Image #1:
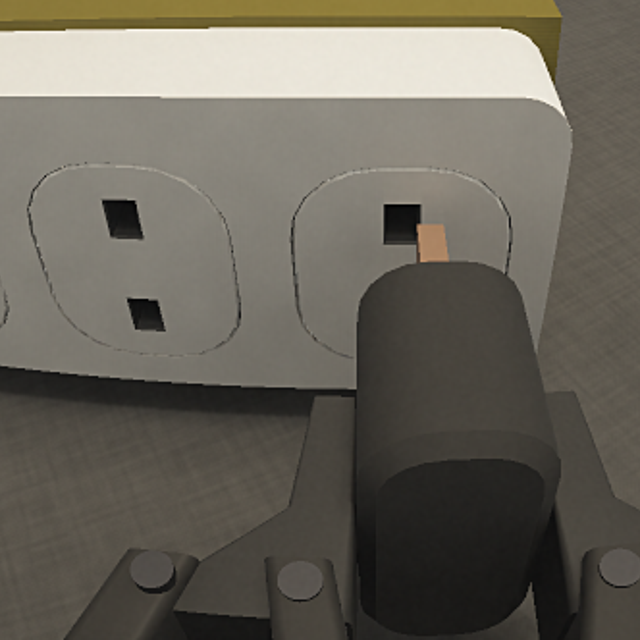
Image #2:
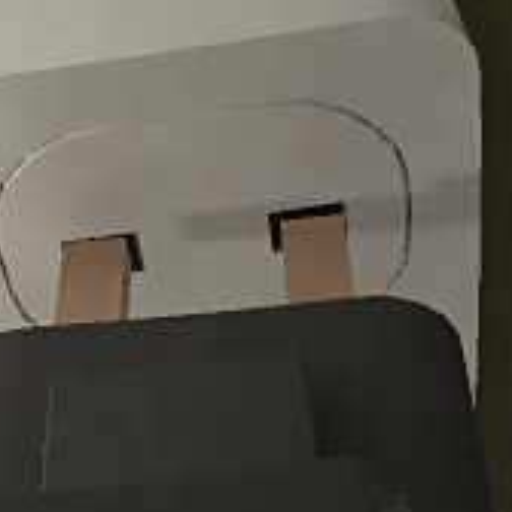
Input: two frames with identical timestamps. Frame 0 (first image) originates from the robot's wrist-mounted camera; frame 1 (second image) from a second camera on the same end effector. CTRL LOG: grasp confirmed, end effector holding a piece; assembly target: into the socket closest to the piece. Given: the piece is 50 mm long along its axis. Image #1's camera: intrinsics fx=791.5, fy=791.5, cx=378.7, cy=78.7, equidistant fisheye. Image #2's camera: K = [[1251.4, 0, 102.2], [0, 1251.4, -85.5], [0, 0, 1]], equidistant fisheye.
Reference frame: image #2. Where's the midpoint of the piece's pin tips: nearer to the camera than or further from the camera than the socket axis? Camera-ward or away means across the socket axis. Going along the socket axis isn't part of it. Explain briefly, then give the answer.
Image #2: tip at (205,240), socket at (205,242)
Image #1: tip at (427,293), socket at (400,276)
Let g be the gap along the axis, d the offset away from image #2's camera, and s the offset to the right in image #2
s ≈ 0.0 mm
In image #2 it looks -0.2 mm out along the axis: 0.69 g + 0.72 d = -0.2
In image #1 it looks 4.1 mm across the axis (right is positive): -0.99 d - 0.1 s = 4.1
Solving: g = 4.0 mm, d = -4.1 mm
Final answer: nearer

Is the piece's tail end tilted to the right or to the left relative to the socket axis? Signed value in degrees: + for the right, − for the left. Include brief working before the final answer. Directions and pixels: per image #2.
Tip at (205,240)
10 mm back along its center line: (205,311)
If it were straight, that would be at (211,311)
The difference has a component of 6.3 px to the left
At about 10.51 px/mm, that's 6.3 / 10.51 = 0.6 mm
Its tail end leans asin(0.6 / 10) = 3° that way, so its tip points to the right
Final answer: -3

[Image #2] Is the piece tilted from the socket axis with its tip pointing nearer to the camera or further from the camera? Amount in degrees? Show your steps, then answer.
Tip at (205,240)
10 mm back along its center line: (205,311)
If it were straight, that would be at (211,311)
The difference has a component of 0.7 px nearer to the camera
At about 7.07 px/mm, that's 0.7 / 7.07 = 0.1 mm
Its tail end leans asin(0.1 / 10) = 1° that way, so its tip points further from the camera
Final answer: 1 deg further
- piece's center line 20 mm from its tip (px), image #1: (435,383)
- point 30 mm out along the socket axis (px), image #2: (226,470)
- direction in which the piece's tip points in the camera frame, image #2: [0.06, -0.47, 0.88]
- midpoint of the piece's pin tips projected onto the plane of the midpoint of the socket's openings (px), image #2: (202,214)
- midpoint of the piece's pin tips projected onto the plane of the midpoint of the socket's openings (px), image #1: (425,276)

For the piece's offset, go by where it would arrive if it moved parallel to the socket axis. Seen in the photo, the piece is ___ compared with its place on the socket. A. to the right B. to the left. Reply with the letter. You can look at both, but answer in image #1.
A

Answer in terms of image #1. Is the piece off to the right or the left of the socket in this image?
The right
